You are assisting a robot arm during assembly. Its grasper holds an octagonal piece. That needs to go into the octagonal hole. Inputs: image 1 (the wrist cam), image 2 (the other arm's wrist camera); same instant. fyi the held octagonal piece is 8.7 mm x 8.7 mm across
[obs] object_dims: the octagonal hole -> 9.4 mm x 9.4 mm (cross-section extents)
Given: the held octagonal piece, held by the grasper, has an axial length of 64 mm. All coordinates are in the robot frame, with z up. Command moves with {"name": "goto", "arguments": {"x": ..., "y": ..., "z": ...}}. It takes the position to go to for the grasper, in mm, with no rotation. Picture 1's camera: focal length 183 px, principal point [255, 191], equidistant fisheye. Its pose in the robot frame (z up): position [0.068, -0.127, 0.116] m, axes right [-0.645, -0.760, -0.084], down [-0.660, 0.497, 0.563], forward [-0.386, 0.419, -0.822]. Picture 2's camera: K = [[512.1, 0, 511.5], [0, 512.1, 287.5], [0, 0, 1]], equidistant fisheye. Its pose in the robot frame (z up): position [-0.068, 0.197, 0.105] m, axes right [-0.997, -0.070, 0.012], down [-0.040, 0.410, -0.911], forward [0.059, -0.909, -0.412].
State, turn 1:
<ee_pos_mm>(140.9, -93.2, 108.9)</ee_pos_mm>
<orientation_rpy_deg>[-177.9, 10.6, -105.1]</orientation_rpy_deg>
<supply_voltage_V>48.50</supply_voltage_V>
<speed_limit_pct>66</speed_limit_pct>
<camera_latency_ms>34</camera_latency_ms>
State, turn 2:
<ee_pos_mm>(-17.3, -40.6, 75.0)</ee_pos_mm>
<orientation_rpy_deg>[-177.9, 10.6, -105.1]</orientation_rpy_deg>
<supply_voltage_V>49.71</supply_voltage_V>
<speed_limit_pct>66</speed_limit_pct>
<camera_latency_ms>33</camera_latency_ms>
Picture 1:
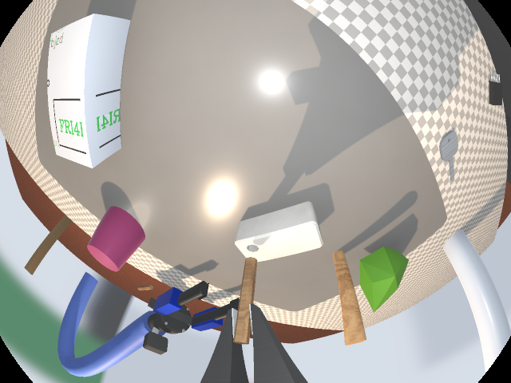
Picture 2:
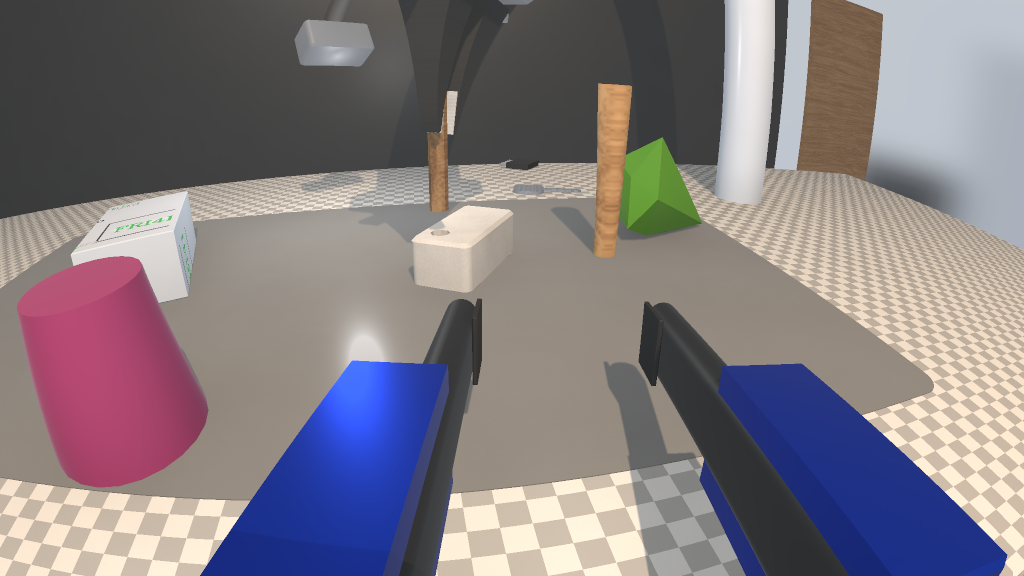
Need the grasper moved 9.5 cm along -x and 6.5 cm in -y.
{"name": "goto", "arguments": {"x": -112.3, "y": -105.6, "z": 75.0}}
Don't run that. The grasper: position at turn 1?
(140.9, -93.2, 108.9)
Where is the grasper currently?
(-17.3, -40.6, 75.0)
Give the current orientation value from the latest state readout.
[-177.9, 10.6, -105.1]
